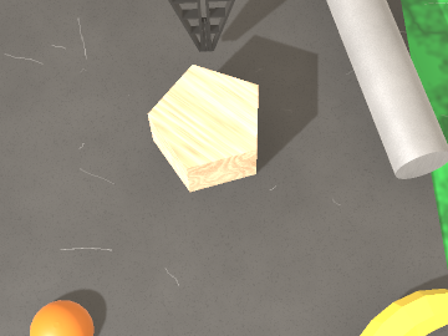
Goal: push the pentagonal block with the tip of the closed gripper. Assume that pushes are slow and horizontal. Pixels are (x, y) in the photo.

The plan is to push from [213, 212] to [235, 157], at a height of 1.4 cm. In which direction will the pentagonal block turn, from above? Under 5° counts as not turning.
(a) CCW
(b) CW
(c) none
a

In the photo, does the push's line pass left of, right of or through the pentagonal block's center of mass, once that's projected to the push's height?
Right of it

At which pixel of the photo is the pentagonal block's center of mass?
[209, 128]

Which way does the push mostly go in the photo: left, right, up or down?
up
